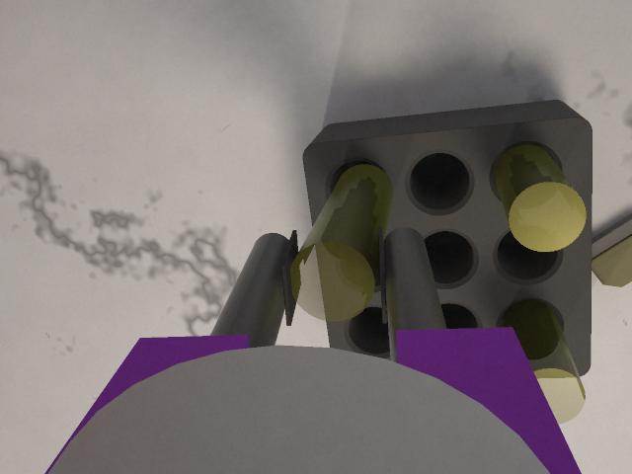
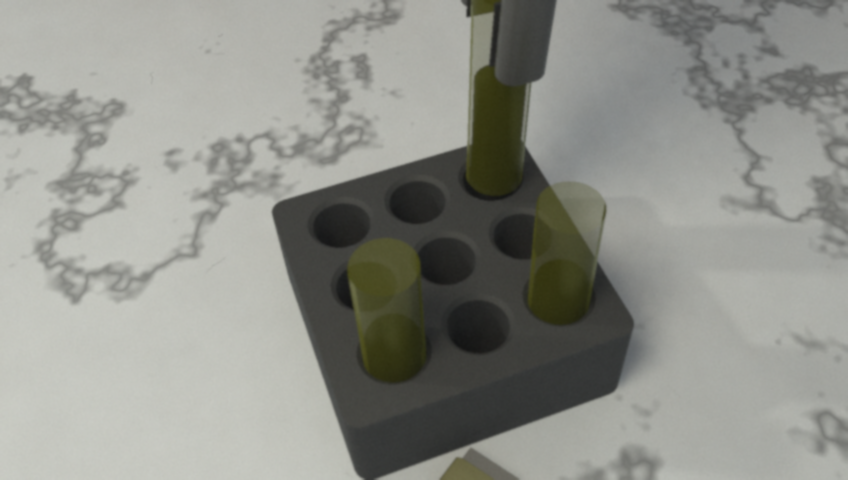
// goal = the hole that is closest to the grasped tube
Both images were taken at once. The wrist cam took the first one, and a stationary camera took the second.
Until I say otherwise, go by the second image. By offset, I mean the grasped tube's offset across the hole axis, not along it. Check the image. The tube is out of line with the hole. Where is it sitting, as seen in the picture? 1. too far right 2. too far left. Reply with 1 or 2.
1
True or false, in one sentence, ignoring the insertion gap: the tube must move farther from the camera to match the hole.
True, it must move farther from the camera.
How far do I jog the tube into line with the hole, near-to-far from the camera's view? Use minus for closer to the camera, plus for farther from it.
+3.2 mm
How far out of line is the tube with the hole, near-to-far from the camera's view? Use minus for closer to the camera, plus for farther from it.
-3.2 mm
